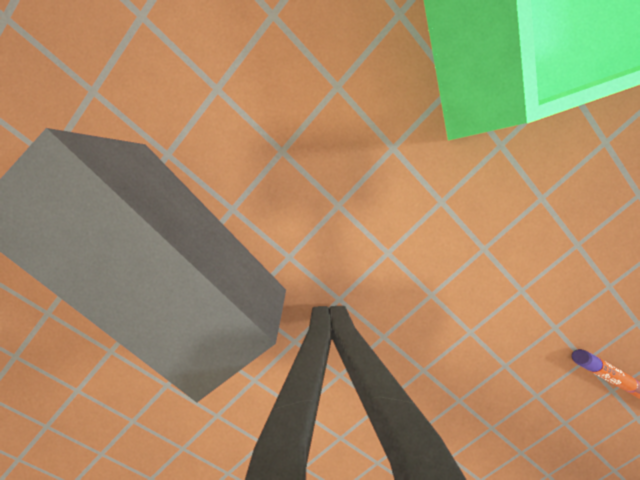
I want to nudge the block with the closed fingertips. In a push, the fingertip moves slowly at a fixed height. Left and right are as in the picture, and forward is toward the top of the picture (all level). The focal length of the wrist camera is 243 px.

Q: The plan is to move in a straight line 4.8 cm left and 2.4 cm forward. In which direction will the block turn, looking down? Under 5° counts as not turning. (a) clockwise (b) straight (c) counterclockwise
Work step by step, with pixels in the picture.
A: The push goes from [329, 313] to [242, 277].
In the picture, it goes mostly left.
The center of mass is at [169, 265]. Projected to the push's height, it's at [188, 252].
The push's line passes through the center of mass.
Pushing left, through the center of mass, slides it with almost no turn.
Answer: b

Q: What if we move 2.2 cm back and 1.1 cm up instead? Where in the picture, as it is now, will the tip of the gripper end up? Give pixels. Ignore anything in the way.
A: [330, 358]

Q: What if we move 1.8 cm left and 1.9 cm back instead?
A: [299, 341]
